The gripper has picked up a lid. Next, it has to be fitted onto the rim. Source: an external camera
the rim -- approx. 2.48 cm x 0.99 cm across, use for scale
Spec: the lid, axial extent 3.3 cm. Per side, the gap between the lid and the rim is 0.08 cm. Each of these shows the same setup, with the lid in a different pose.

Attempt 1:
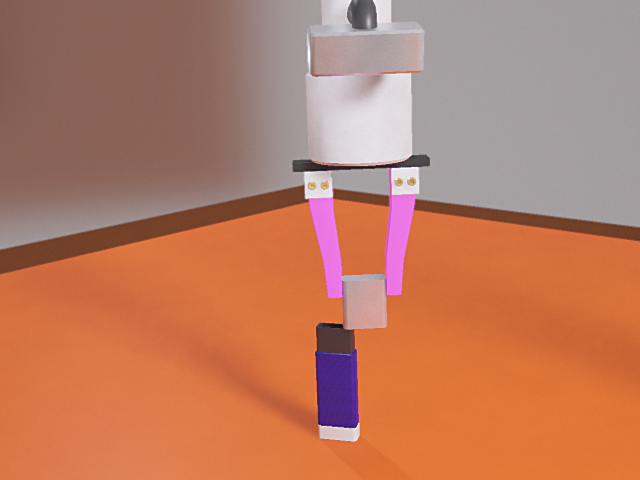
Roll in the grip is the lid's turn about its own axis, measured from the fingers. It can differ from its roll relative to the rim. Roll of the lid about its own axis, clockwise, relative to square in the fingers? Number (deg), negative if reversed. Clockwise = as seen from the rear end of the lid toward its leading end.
-1

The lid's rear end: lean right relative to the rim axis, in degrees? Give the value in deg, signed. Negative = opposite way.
0

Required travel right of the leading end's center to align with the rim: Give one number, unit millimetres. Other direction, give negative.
-19.7

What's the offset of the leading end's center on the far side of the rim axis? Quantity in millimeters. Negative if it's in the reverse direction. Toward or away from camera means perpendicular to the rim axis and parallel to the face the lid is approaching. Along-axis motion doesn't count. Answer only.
-1.6
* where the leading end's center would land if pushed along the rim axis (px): x=364, y=325

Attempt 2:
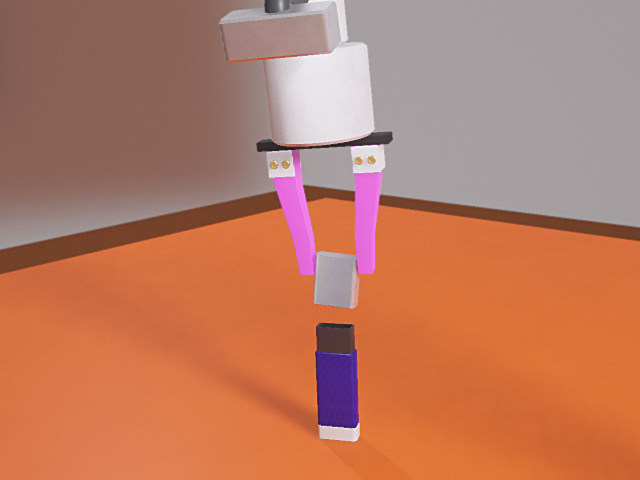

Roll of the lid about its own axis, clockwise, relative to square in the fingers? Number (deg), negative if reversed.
-1

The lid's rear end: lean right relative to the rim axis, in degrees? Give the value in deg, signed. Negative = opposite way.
6

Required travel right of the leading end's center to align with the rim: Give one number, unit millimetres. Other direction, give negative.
-0.4

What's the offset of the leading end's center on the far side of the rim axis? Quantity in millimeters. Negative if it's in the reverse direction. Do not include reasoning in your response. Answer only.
2.0
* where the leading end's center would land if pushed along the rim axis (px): x=335, y=324

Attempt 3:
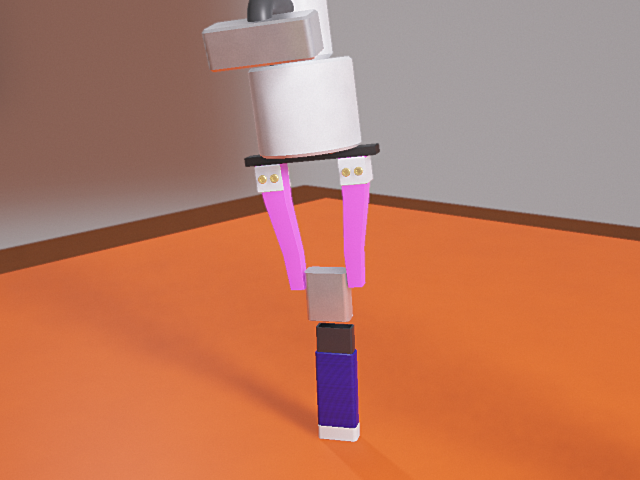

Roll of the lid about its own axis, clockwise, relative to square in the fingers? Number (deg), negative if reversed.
0

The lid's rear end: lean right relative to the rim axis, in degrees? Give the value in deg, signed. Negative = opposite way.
-1

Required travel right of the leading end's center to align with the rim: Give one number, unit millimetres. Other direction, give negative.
3.1

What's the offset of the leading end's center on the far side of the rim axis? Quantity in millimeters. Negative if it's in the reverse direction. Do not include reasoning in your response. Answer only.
-2.5
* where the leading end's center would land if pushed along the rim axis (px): x=330, y=327

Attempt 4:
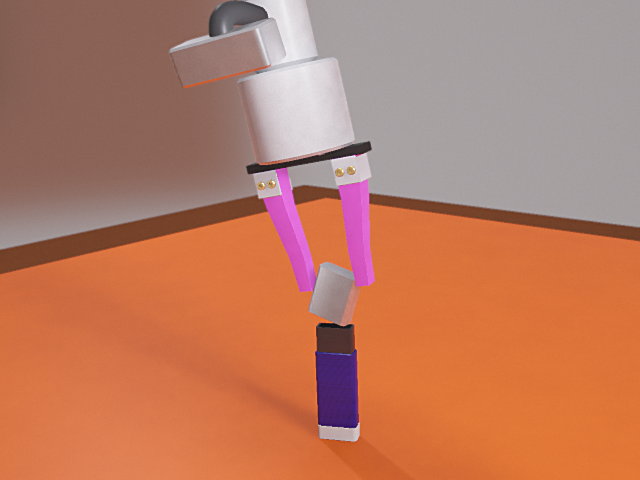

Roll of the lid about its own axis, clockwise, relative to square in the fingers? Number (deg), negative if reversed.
-1

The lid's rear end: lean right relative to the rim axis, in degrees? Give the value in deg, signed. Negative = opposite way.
16

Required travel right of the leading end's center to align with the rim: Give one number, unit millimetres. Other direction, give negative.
3.8

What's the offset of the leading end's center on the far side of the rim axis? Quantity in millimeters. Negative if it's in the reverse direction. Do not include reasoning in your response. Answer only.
2.7
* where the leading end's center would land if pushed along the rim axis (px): x=329, y=324

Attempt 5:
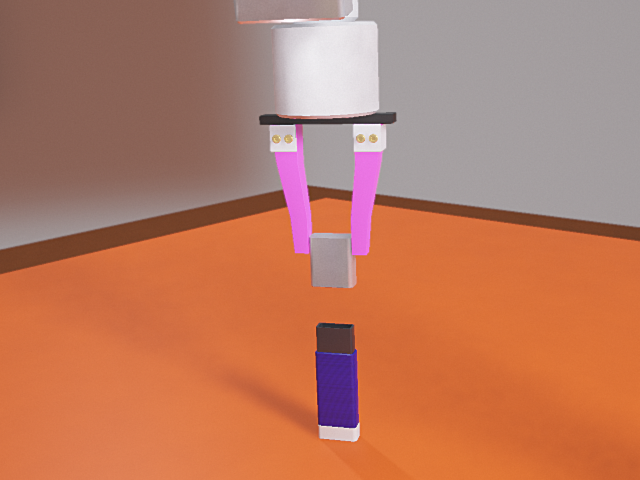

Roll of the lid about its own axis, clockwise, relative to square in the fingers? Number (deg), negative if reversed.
0

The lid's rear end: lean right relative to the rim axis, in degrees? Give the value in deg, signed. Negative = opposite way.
0

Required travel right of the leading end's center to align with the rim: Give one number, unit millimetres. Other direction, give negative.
0.0

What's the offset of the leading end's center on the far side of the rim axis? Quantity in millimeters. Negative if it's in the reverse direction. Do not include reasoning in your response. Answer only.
0.0
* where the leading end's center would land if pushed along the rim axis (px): x=335, y=325

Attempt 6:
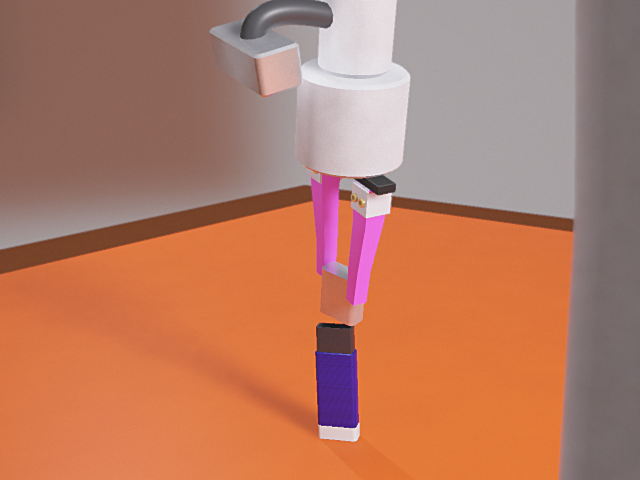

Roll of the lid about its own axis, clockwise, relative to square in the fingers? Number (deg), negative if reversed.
-21

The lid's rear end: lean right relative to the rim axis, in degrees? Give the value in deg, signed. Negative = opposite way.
5

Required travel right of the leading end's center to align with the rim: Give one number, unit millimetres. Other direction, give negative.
-4.2

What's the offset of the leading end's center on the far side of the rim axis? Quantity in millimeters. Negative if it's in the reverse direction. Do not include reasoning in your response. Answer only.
1.3
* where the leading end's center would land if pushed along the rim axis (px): x=341, y=324

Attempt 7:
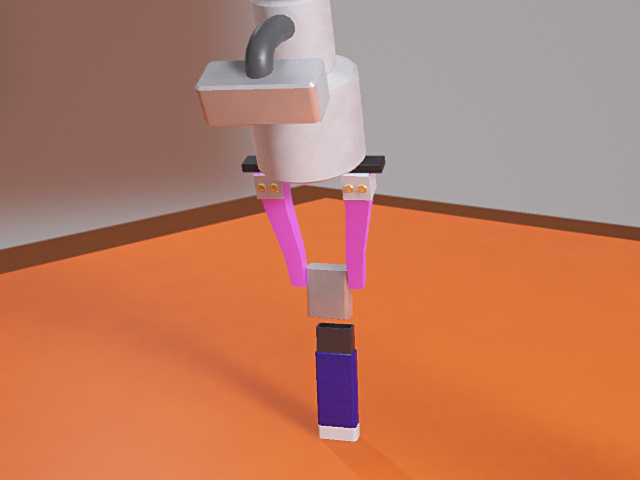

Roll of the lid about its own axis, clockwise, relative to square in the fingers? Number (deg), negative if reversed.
0

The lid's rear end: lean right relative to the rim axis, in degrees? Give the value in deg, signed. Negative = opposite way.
1

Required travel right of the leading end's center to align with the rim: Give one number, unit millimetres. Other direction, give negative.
3.2

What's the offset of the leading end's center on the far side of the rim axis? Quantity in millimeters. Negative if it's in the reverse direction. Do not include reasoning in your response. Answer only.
-5.1
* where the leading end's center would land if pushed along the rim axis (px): x=330, y=328

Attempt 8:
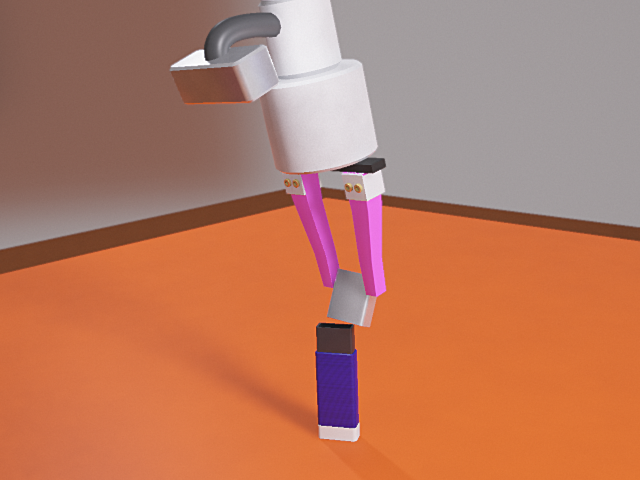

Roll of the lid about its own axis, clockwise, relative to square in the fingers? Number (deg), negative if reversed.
-11

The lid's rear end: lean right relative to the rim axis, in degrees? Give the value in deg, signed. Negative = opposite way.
15

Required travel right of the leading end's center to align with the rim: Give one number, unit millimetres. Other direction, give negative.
-8.6

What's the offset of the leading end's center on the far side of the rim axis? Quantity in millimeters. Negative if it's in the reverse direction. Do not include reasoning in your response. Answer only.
-5.9
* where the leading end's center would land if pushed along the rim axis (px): x=348, y=328
